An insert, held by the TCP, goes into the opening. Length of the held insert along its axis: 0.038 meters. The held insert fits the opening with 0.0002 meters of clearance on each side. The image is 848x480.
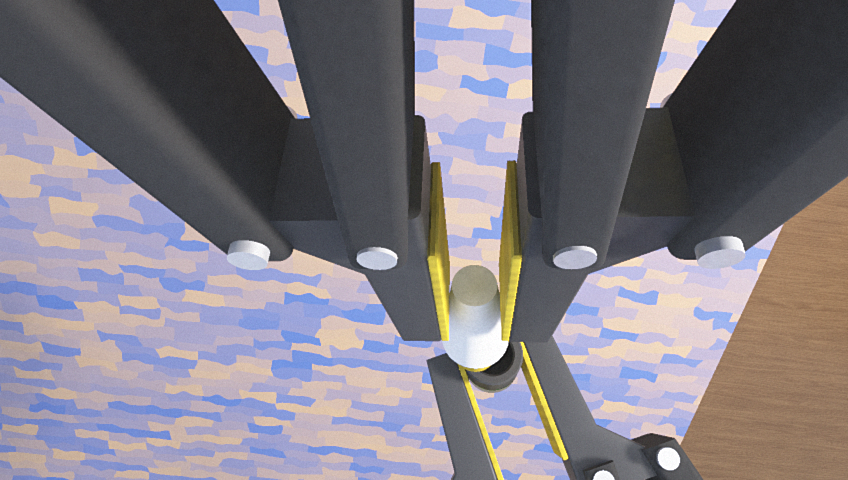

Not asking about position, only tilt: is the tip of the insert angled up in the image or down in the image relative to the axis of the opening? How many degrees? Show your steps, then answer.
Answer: Tip at [474, 353]
30 mm back along its center line: [474, 302]
If it were straight, that would be at [472, 328]
The difference has a component of 25.8 px up in the image
At about 5.46 px/mm, that's 25.8 / 5.46 = 4.7 mm
Its back end leans asin(4.7 / 30) = 9° that way, so its tip points down in the image
So: 9° down
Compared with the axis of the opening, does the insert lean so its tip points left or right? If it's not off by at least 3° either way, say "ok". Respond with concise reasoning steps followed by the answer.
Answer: Tip at [474, 353]
30 mm back along its center line: [474, 302]
If it were straight, that would be at [472, 328]
The difference has a component of 3.2 px right
At about 5.55 px/mm, that's 3.2 / 5.55 = 0.6 mm
Its back end leans asin(0.6 / 30) = 1° that way, so its tip points left
So: ok
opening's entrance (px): [492, 353]
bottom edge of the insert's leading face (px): [475, 370]
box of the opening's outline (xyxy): [471, 333, 512, 374]
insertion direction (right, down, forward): [0.11, 0.35, 0.93]
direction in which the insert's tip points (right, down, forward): [0.09, 0.49, 0.87]
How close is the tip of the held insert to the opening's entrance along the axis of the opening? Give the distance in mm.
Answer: Unclear from nearly end-on: about 0 to 4 mm. A look from the side would help.
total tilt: 9°
